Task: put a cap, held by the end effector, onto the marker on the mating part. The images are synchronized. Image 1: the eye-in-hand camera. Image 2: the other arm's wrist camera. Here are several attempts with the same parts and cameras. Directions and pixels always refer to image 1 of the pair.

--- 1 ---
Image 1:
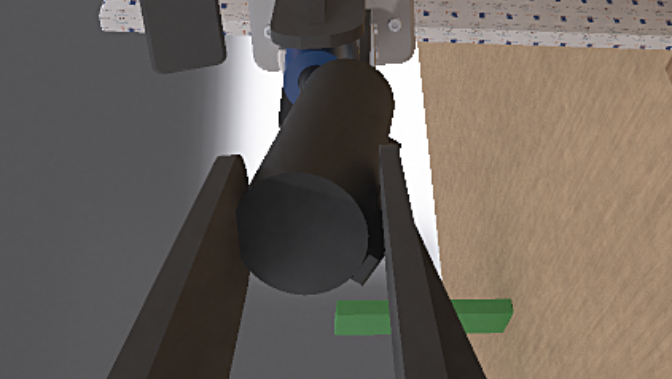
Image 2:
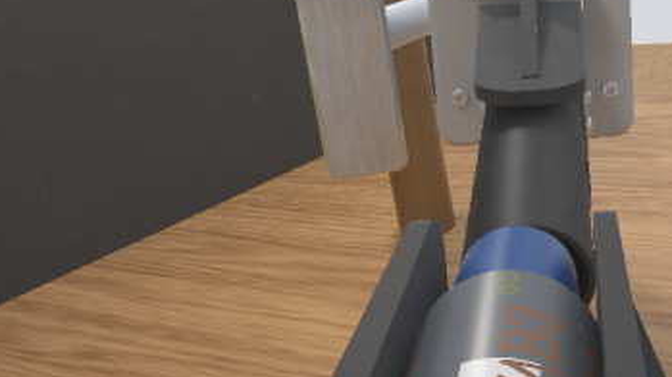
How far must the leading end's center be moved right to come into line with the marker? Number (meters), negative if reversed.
-0.0067
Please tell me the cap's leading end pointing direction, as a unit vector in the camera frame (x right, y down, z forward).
[0.07, -0.25, 0.97]

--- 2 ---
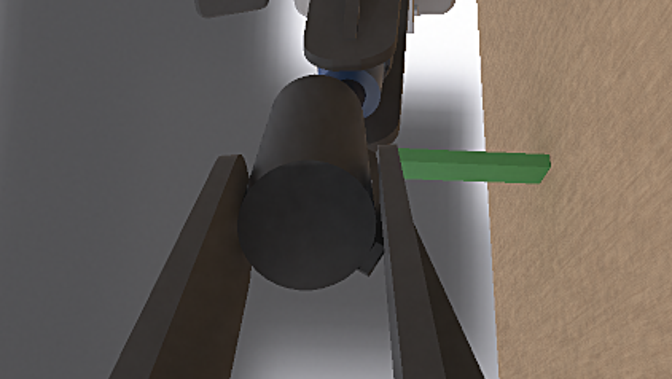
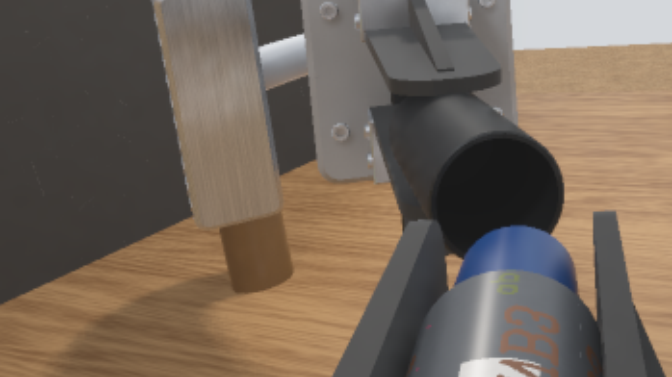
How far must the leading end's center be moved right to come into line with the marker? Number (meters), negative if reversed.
+0.0055
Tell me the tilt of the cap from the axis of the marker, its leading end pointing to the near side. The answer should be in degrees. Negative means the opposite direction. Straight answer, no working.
-18
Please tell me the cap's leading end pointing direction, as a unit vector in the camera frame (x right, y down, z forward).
[-0.08, -0.15, 0.99]

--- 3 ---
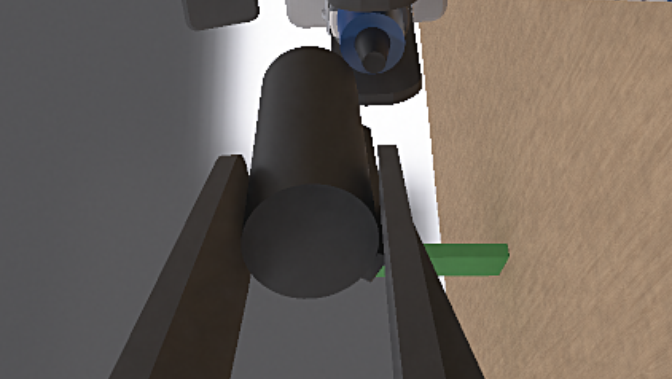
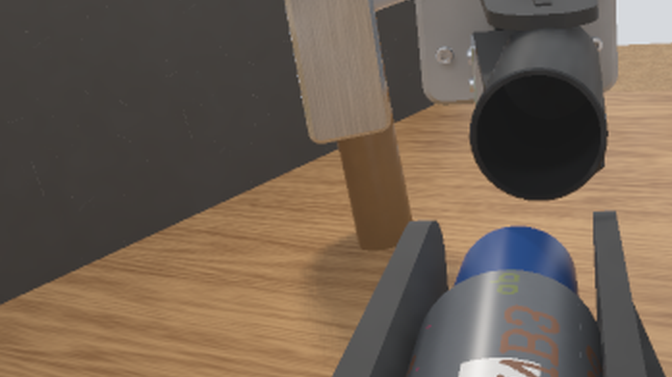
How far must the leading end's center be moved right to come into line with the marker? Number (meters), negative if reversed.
+0.0129
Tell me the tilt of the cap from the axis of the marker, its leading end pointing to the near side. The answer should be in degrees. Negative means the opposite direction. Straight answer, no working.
+1
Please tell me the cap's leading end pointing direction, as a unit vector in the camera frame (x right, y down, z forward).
[-0.11, -0.33, 0.94]
